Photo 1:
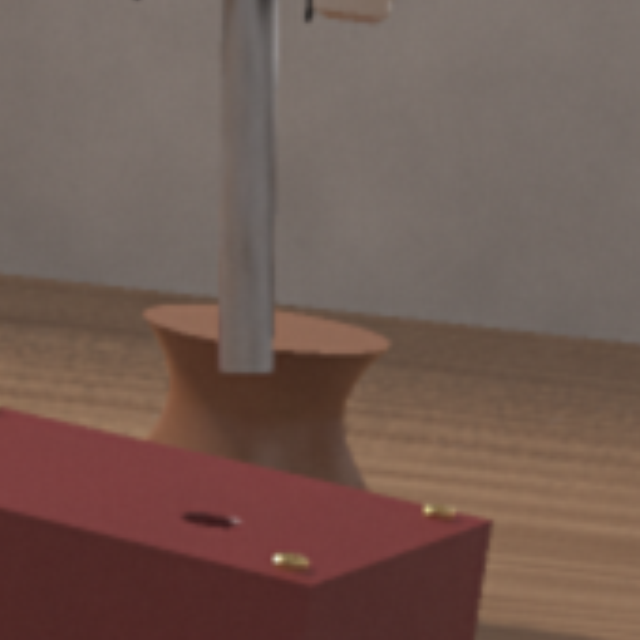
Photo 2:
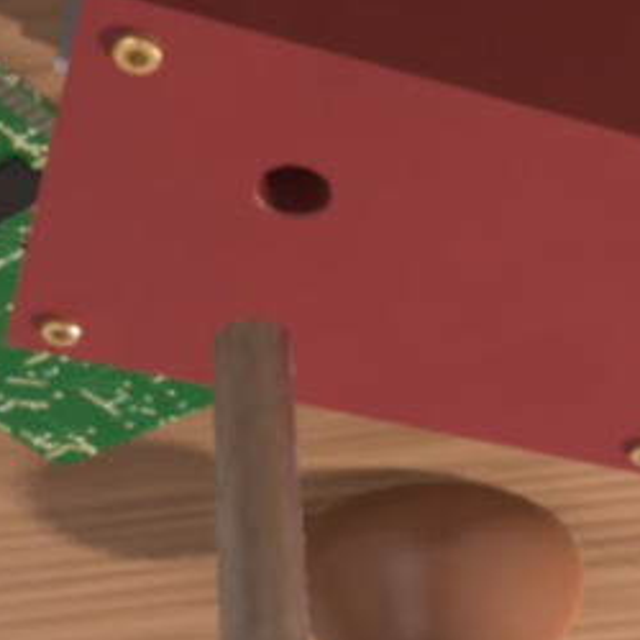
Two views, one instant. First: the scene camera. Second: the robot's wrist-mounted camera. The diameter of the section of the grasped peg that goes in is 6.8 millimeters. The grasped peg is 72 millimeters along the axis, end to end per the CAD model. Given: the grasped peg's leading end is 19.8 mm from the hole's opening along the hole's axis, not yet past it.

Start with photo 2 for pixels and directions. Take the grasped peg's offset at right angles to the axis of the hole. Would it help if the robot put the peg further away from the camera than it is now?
Yes
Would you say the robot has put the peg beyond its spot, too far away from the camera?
No
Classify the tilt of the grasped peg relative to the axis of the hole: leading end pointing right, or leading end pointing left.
Left
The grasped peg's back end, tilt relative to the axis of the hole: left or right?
Right
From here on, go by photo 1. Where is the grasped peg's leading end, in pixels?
[245, 369]
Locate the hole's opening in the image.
[211, 520]
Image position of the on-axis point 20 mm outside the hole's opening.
[232, 362]
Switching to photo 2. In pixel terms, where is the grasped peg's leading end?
[251, 340]
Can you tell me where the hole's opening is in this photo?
[293, 192]
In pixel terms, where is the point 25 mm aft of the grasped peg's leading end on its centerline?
[262, 604]
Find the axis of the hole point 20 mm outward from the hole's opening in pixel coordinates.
[277, 359]
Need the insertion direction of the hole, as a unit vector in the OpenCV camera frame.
[0.00, -0.78, 0.62]
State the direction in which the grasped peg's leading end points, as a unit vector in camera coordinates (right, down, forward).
[-0.12, -0.79, 0.60]
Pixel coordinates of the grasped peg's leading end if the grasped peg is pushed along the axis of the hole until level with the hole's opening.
[270, 174]
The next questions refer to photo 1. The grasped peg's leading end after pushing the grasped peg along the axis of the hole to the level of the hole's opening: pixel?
[224, 526]
